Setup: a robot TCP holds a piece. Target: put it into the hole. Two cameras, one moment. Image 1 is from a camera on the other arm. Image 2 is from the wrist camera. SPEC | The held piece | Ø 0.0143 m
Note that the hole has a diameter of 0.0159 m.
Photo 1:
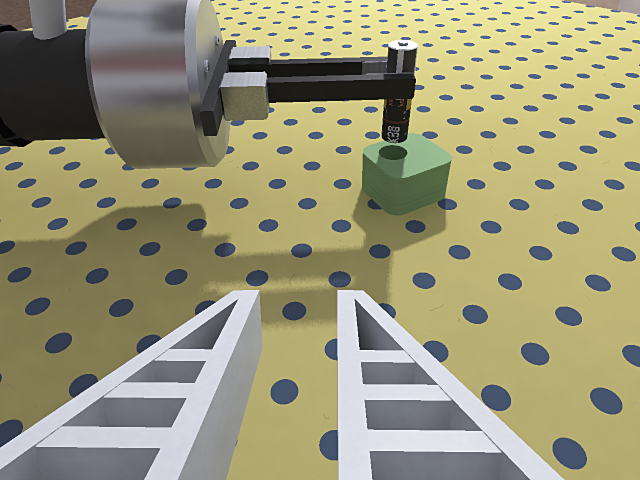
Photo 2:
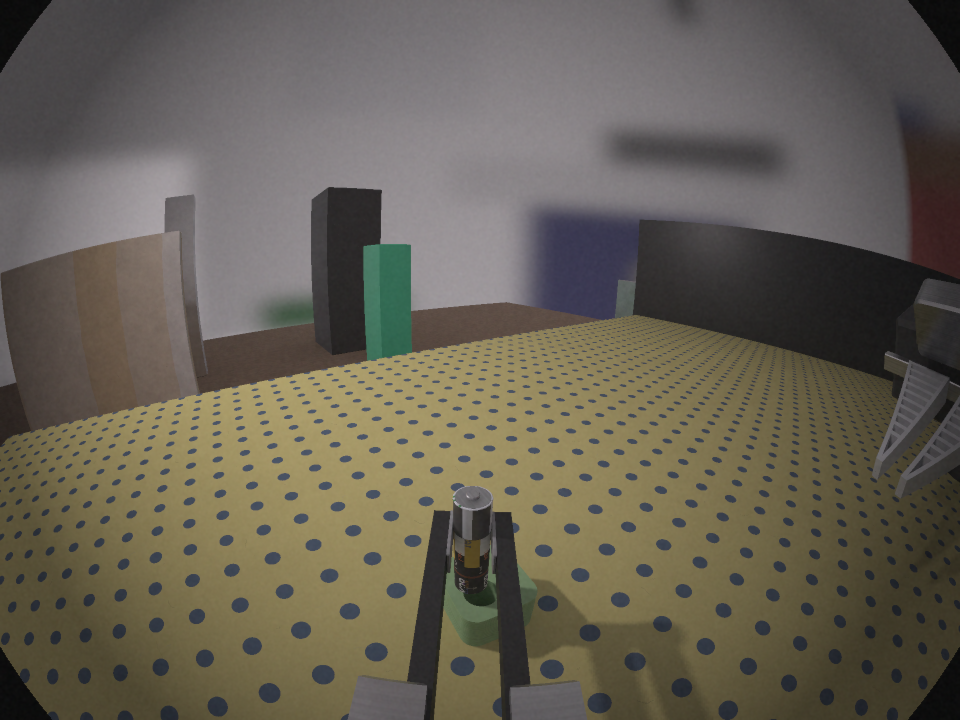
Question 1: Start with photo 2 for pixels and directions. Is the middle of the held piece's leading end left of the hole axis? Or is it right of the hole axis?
Left

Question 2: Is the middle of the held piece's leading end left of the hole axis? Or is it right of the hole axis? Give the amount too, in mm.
4.5 mm left

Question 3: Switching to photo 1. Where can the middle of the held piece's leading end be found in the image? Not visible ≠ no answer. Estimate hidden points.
(394, 137)

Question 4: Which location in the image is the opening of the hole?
(393, 152)

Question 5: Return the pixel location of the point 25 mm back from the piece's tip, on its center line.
(398, 94)

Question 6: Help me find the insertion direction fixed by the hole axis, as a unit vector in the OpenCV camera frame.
[0.03, 0.75, 0.66]

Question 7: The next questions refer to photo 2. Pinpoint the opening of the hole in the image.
(480, 592)

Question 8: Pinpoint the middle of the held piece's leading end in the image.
(471, 582)

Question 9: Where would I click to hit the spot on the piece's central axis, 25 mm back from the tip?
(471, 544)

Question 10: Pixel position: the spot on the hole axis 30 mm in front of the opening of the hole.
(483, 550)

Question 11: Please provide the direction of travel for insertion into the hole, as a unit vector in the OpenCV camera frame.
[-0.03, 0.96, 0.29]

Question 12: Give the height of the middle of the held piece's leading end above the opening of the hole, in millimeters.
6.9

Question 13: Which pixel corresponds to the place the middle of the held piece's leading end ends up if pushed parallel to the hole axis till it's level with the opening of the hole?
(470, 590)

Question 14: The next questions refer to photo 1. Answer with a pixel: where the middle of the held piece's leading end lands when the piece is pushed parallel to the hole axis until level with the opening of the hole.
(393, 148)
